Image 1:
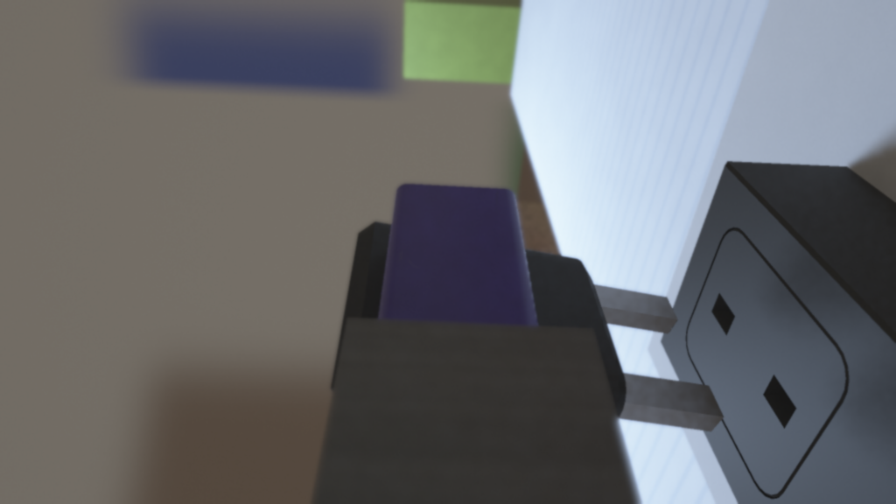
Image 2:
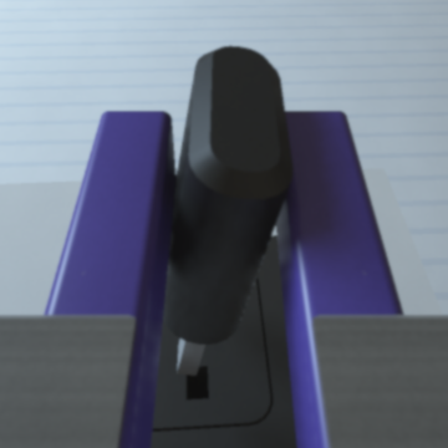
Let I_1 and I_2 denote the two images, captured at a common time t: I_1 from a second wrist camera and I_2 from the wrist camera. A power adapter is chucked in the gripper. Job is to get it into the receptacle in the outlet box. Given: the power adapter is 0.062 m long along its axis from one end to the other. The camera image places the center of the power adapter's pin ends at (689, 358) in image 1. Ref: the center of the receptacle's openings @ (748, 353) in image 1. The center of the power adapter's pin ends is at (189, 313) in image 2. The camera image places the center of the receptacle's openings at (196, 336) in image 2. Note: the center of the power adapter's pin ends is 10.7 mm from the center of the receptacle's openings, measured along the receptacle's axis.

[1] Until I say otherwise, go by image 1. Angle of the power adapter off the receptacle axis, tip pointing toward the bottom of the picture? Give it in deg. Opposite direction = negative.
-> 7
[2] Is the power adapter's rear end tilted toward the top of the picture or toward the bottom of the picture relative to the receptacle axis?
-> Up
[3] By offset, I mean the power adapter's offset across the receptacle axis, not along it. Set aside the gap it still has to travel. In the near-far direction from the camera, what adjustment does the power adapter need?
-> Move it nearer the camera.
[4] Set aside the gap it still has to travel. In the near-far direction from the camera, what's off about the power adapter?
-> It's too far from the camera.
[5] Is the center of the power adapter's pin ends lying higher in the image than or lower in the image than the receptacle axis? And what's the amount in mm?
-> Lower, 1 mm
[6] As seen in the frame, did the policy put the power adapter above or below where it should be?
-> Below
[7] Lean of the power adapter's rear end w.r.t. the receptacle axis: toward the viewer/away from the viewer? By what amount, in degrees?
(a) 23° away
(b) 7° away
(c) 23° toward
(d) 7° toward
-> d
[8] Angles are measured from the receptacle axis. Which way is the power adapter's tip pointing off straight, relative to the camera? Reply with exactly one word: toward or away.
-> away
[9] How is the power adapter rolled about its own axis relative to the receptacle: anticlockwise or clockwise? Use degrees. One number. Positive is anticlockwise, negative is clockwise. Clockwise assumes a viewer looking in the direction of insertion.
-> -3
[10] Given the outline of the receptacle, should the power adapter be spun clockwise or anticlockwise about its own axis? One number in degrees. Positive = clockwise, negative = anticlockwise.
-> -3
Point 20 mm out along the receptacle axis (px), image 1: (640, 350)
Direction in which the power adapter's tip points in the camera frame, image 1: [0.97, 0.17, 0.16]
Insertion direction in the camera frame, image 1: [1.00, 0.03, 0.06]
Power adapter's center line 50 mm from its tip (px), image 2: (229, 154)
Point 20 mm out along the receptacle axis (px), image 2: (193, 288)
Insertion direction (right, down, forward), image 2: [0.00, 0.78, 0.63]
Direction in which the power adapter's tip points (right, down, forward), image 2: [-0.17, 0.77, 0.62]
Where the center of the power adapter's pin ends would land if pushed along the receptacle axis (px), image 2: (191, 337)
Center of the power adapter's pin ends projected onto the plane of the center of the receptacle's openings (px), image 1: (746, 359)
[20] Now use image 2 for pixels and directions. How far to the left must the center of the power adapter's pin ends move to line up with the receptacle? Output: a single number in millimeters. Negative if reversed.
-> -1
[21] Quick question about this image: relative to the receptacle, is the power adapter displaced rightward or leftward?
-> It's displaced leftward.
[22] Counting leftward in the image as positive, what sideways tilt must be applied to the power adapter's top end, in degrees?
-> 10°
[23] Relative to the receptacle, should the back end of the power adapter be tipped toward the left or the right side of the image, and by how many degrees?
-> Toward the left side, 10 degrees
